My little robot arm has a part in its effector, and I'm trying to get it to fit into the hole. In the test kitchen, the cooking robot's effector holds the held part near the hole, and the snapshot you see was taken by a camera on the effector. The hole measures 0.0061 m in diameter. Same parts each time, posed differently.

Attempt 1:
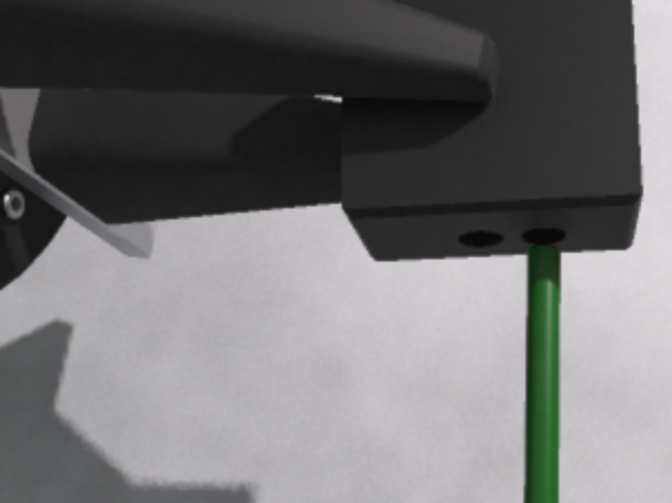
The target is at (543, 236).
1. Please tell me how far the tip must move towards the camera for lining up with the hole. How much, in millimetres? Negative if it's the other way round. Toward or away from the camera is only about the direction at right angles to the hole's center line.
1
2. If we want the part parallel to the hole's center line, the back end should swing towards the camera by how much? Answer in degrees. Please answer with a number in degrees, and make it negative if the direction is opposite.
1
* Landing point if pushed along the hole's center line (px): (543, 239)
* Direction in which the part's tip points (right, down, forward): [0.02, -0.99, 0.15]

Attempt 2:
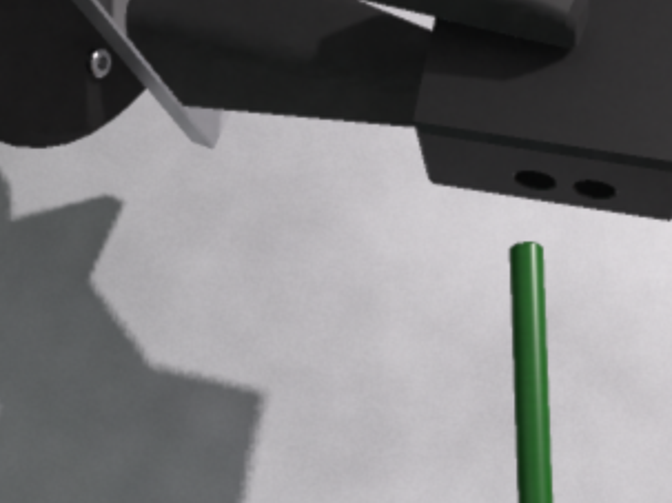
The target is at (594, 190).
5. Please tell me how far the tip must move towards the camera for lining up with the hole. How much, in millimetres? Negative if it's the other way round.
-5
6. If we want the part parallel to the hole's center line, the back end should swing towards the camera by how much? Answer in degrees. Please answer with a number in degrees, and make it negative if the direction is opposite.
3
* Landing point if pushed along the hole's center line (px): (541, 164)
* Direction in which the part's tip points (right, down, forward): [-0.03, -0.99, 0.11]

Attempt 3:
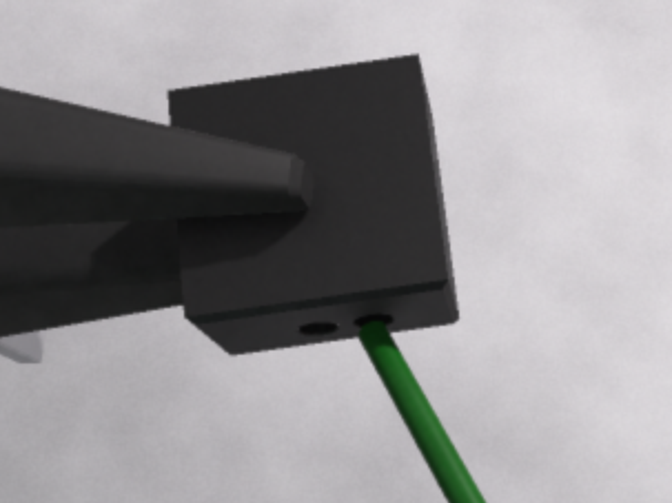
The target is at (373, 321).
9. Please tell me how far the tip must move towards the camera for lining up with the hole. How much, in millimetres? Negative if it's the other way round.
1
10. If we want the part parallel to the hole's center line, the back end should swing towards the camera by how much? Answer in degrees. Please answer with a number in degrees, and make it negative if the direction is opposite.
-21
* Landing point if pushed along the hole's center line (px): (370, 323)
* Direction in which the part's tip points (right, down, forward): [-0.46, -0.76, 0.46]

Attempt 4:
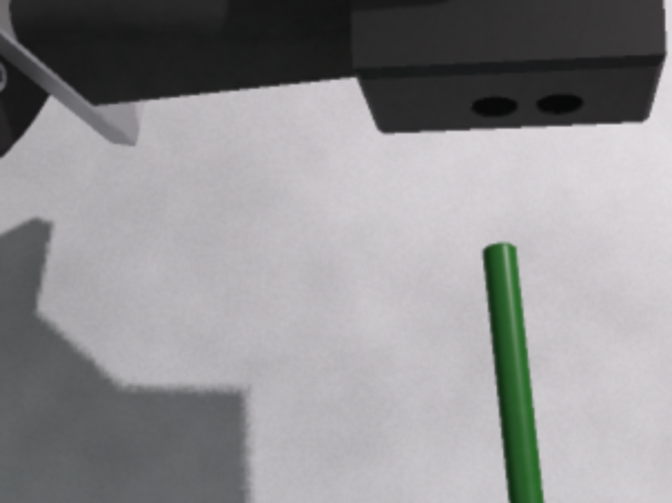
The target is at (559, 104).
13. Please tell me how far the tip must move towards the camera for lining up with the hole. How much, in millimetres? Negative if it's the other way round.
5
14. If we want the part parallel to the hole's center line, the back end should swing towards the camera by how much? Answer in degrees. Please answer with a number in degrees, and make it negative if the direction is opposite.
0
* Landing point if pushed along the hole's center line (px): (494, 121)
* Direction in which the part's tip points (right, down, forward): [-0.11, -0.99, 0.09]

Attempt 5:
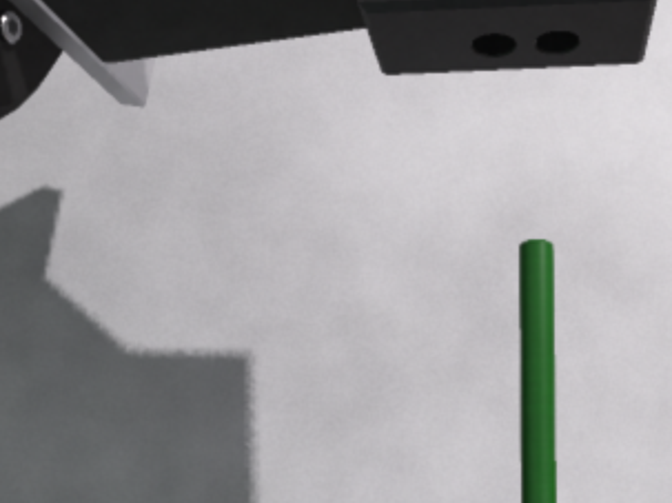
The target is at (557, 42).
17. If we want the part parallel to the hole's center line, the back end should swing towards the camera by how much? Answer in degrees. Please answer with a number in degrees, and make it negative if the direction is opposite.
3
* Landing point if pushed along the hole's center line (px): (528, 43)
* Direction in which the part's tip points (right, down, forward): [-0.01, -1.00, 0.06]
